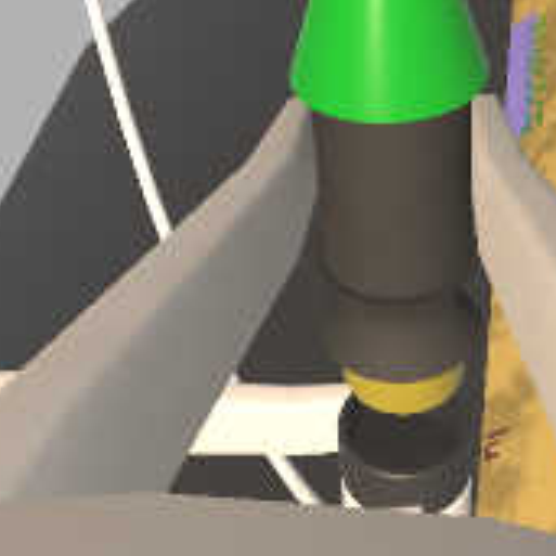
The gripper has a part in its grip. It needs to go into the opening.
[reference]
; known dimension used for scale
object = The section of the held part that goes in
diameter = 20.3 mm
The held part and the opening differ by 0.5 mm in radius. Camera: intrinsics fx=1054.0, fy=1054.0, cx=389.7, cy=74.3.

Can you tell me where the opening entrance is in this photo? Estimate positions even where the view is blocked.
[404, 420]
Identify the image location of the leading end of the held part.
[404, 369]
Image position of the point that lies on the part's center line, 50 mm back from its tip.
[391, 115]
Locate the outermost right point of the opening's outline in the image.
[464, 418]
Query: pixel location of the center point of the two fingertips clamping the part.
[394, 141]
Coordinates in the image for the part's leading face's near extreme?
[405, 413]
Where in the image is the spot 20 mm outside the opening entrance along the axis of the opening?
[401, 337]
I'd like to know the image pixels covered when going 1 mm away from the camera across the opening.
4.5
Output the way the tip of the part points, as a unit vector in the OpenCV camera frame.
[0.04, 0.87, 0.49]
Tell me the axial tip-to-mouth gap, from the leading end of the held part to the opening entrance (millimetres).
14 mm
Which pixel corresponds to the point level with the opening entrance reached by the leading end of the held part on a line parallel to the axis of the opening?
[406, 429]
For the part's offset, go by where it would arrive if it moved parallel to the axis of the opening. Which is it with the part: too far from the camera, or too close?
Too close to the camera, 2 mm.
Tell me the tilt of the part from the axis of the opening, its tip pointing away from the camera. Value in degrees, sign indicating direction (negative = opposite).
-2
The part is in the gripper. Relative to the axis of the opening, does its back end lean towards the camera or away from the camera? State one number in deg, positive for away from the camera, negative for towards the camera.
2
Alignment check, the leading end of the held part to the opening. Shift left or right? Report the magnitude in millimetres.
0 mm
